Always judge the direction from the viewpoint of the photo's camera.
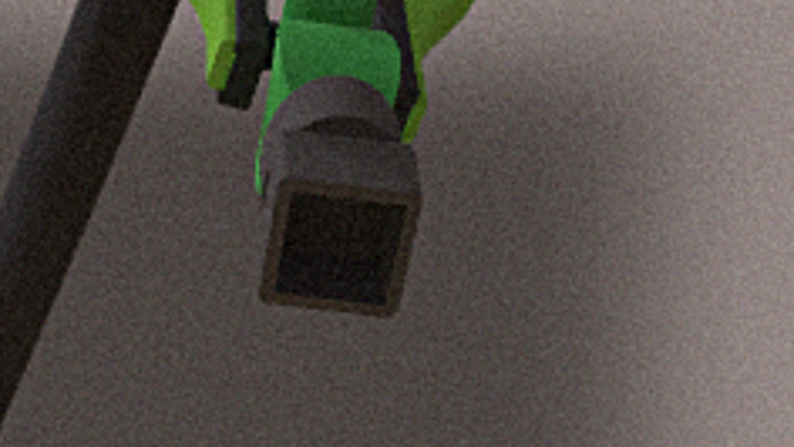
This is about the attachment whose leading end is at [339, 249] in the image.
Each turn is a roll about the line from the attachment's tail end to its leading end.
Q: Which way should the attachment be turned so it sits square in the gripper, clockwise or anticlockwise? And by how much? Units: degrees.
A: 9.5 degrees clockwise
